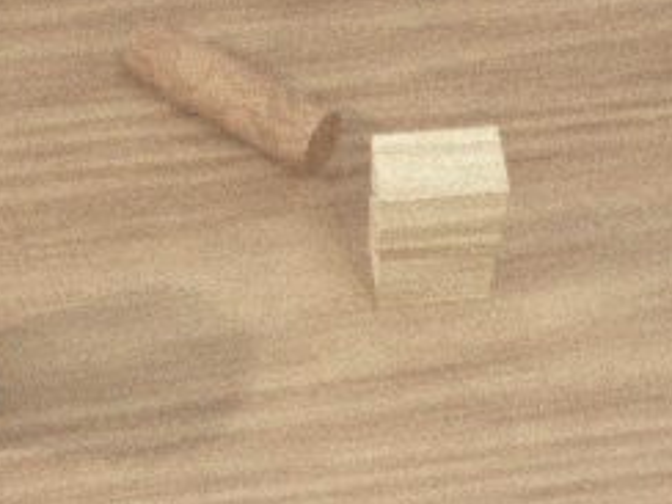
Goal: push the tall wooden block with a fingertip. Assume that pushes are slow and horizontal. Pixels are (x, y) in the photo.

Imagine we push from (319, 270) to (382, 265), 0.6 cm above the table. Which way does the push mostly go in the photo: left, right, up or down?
right

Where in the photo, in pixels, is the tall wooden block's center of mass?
(433, 221)

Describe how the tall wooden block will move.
It slides along with almost no turn.
